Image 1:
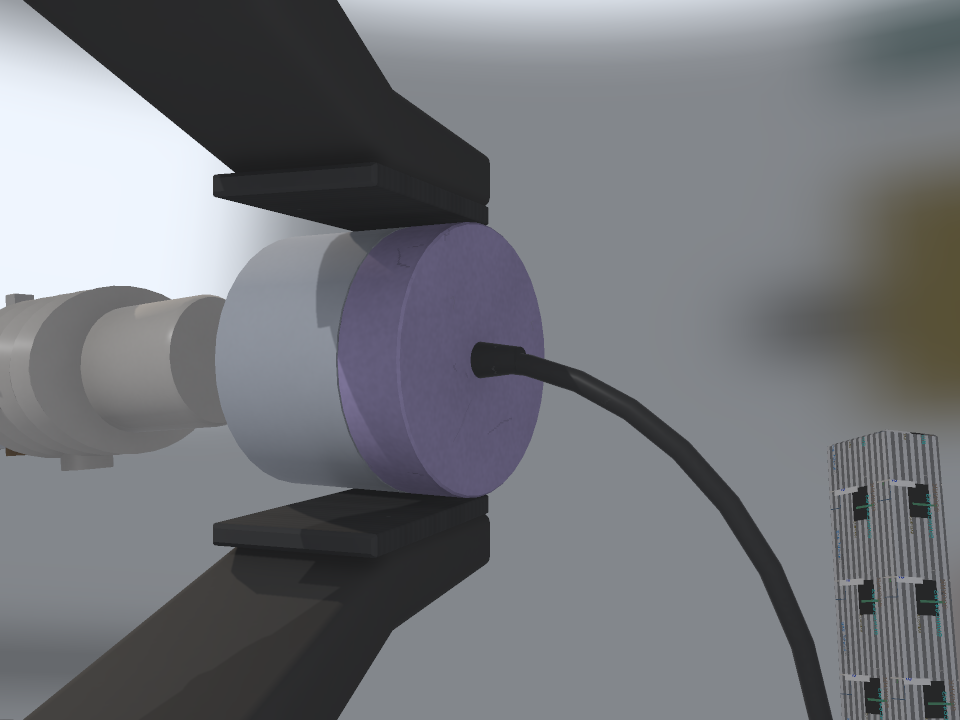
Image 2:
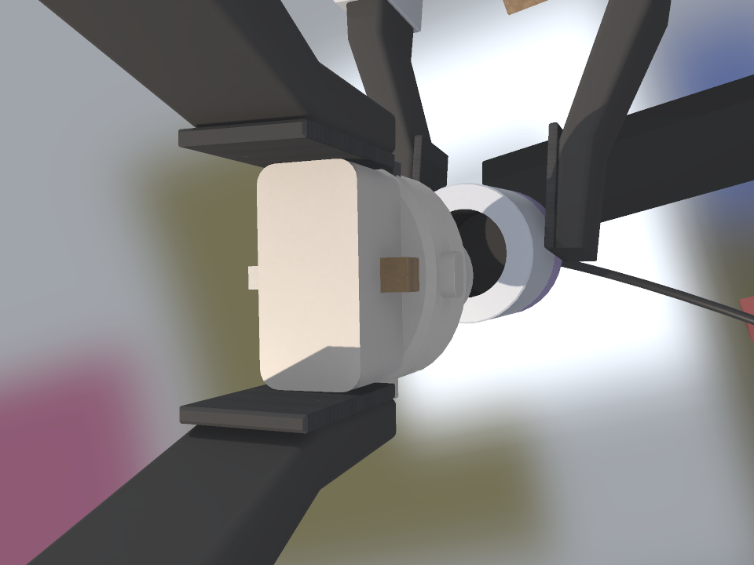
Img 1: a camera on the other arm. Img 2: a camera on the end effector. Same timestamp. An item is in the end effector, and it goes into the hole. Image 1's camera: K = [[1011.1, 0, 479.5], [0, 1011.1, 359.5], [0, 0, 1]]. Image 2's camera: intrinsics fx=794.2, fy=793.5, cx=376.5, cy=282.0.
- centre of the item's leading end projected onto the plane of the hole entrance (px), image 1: (327, 359)
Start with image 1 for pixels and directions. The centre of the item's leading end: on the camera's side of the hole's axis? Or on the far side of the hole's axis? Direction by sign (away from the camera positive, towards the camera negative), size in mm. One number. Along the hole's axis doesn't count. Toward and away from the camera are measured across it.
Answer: +4.9
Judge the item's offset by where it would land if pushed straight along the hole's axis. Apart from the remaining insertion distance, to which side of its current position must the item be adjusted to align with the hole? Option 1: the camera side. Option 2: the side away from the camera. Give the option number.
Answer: 1
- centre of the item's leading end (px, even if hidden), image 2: (428, 275)
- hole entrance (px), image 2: (463, 253)
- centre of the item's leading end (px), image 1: (218, 359)
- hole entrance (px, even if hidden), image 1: (305, 359)
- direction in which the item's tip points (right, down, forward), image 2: [0.37, -0.01, 0.93]
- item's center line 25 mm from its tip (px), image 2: (388, 276)
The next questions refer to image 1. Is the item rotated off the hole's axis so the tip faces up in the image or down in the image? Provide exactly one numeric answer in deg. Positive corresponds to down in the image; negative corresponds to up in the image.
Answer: -5
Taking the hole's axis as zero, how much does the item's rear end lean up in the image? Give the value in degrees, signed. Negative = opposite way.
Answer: -5
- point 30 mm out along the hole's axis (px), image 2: (415, 254)
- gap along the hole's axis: 23.1 mm
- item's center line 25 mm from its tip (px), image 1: (113, 371)
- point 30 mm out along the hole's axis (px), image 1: (165, 359)
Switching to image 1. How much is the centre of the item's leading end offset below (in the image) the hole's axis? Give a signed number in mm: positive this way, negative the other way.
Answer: 0.0
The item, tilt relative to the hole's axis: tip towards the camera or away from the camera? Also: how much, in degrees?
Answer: 2 degrees away
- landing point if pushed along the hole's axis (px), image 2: (463, 272)
